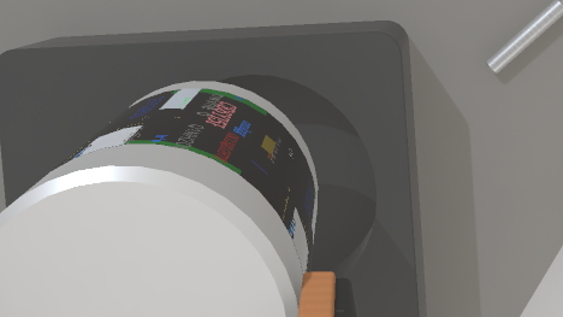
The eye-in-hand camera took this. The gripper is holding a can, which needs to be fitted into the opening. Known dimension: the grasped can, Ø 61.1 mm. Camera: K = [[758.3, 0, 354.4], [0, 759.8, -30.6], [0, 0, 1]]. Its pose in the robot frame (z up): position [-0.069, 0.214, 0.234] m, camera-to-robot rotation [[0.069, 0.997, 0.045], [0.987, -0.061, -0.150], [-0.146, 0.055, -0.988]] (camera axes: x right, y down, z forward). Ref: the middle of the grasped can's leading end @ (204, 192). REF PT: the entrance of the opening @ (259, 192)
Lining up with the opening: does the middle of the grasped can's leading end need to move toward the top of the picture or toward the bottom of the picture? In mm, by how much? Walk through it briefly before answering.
Leading end at (204, 192), opening at (259, 192)
Gap along the axis ≈ 15.8 mm
Pushed straight in, it lands at (223, 173)
Its miss has a component of 17.0 px toward the top of the picture
Scale that way ≈ 3.42 px/mm
Offset = 17.0 / 3.42 = 5.0 mm
Answer: down, 5.0 mm

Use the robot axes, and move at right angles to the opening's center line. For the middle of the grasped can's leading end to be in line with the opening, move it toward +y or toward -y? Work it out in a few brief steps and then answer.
Move to the right ≈ 10.6 mm, along [0.07, 1.00, 0.00]
Move toward the bottom of the picture ≈ 5.0 mm, along [1.00, -0.07, 0.00]
y: 10.6 × 1.0 + 5.0 × -0.07 = 10.2 mm
Answer: +y

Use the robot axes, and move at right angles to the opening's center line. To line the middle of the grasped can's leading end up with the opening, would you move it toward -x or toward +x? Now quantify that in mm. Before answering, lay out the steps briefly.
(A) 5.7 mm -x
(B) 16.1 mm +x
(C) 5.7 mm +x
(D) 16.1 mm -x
Move to the right ≈ 10.6 mm, along [0.07, 1.00, 0.00]
Move toward the bottom of the picture ≈ 5.0 mm, along [1.00, -0.07, 0.00]
x: 10.6 × 0.07 + 5.0 × 1.0 = 5.7 mm
Answer: C

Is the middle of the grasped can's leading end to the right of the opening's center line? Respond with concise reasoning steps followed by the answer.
Leading end at (204, 192), opening at (259, 192)
Gap along the axis ≈ 15.8 mm
Pushed straight in, it lands at (223, 173)
Its miss has a component of 35.7 px to the left
Scale that way ≈ 3.36 px/mm
Offset = 35.7 / 3.36 = 10.6 mm
Answer: no

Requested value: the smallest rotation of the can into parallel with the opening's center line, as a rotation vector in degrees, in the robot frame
[9, -1, 0]

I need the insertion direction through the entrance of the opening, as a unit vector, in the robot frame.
[0.00, 0.00, -1.00]

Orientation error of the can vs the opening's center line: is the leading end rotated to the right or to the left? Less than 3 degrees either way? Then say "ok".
left

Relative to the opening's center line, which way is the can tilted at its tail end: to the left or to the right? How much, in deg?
right, 9 degrees

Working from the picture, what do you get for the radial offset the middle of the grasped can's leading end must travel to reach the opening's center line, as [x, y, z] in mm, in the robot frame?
[5.7, 10.2, 0.0]

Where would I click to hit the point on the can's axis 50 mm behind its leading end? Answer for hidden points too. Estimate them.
(157, 278)

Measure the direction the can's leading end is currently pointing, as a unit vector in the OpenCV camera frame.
[-0.01, -0.06, 1.00]

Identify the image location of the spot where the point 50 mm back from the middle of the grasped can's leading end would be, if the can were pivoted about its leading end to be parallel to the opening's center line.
(120, 276)
